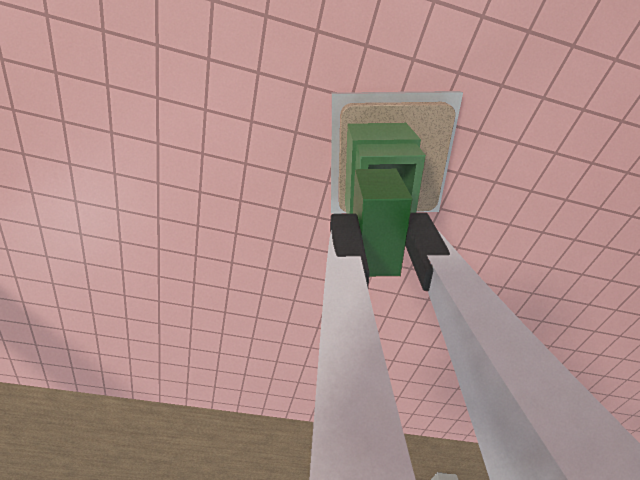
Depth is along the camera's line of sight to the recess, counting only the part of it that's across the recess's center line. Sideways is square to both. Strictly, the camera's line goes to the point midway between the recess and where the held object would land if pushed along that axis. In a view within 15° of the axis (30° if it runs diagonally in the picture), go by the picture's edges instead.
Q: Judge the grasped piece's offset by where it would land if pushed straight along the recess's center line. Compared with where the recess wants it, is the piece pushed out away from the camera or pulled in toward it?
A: Pulled in
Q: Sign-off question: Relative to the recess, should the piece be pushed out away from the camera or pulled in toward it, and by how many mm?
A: Out away from the camera, 8.2 mm
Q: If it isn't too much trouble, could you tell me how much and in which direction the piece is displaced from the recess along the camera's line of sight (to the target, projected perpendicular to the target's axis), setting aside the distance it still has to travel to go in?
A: 8.2 mm toward the camera
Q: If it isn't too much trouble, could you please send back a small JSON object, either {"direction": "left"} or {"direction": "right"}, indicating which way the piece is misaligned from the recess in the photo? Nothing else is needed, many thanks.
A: {"direction": "left"}
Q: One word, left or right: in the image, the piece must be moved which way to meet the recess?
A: right
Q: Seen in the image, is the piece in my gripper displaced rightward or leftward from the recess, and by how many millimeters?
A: Leftward, 7.2 mm
